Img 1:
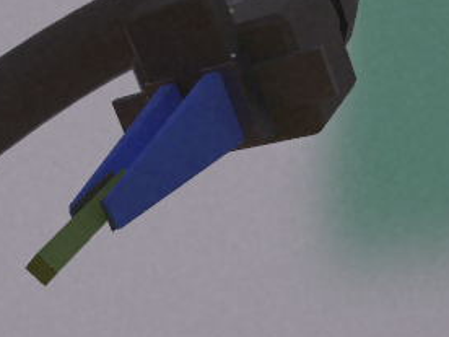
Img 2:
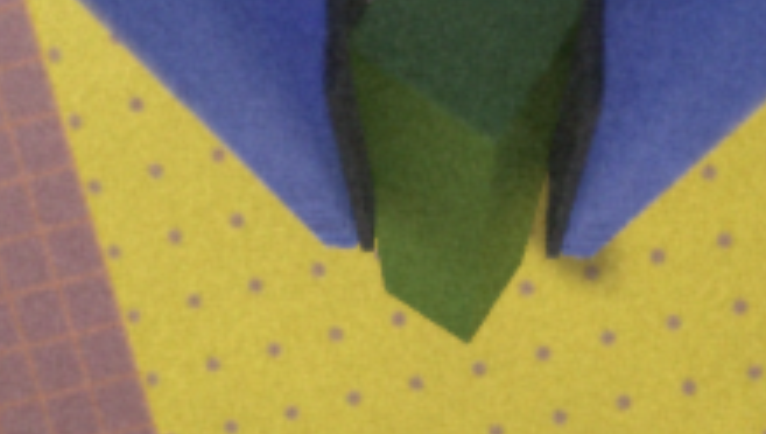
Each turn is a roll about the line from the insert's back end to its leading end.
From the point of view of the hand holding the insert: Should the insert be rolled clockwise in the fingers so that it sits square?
No

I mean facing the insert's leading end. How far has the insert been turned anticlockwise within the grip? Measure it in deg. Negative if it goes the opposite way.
32

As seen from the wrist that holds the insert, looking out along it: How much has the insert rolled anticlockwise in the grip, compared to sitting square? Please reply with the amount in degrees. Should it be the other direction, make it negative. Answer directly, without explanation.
-32

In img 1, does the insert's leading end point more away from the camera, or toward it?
Toward

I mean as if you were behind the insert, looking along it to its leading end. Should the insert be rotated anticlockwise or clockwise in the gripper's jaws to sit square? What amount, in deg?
Anticlockwise, 32°
